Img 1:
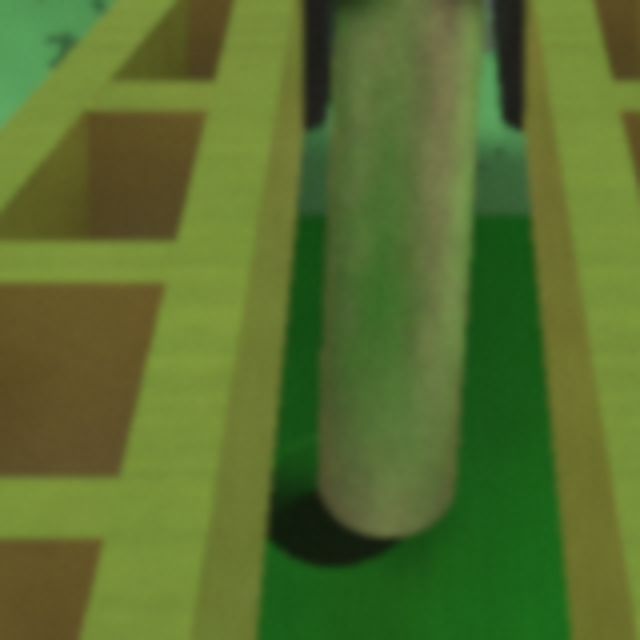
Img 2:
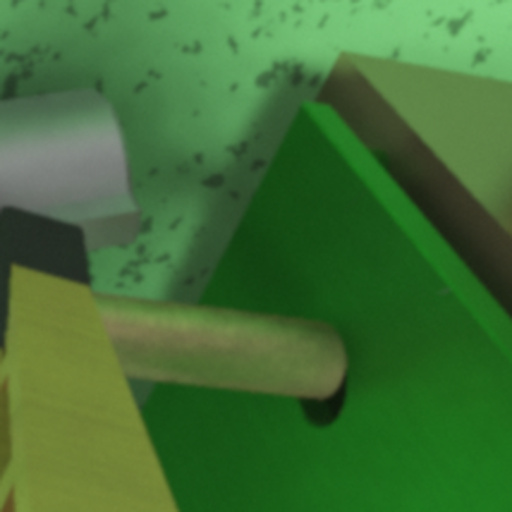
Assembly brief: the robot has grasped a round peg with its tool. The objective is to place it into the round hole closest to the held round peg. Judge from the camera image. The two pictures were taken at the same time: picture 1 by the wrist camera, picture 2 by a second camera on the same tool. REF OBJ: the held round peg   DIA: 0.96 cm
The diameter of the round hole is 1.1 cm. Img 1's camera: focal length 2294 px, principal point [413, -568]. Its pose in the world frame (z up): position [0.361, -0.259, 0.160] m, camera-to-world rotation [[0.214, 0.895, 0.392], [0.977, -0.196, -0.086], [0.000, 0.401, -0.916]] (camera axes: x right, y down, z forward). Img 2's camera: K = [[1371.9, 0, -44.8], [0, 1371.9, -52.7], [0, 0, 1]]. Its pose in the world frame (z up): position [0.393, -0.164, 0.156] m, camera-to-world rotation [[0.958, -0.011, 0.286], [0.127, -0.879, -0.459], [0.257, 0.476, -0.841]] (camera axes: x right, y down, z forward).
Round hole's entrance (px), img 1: [335, 497]
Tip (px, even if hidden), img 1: [386, 492]
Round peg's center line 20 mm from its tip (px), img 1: [396, 274]
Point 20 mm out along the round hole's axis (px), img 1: [331, 280]
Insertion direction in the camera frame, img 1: [0.00, 0.92, 0.40]
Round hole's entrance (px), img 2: [318, 381]
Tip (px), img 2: [327, 360]
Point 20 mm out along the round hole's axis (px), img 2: [191, 372]
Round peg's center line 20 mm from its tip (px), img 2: [202, 345]
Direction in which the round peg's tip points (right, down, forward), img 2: [0.90, 0.21, 0.39]
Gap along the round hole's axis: 0.3 mm
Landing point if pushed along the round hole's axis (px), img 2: [329, 360]
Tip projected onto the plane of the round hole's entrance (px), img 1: [386, 495]
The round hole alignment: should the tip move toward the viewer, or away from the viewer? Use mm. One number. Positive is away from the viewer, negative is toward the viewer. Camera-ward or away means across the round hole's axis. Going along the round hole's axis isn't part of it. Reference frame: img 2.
2.2
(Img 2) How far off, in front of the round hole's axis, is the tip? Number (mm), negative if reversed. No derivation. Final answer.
2.2
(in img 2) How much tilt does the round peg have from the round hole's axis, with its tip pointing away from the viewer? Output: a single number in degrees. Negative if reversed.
1.4
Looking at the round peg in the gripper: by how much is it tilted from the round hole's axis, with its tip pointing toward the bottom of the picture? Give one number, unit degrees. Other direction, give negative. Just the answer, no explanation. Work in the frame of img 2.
1.9
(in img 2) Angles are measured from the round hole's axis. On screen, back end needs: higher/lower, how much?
Lower, 1.9°
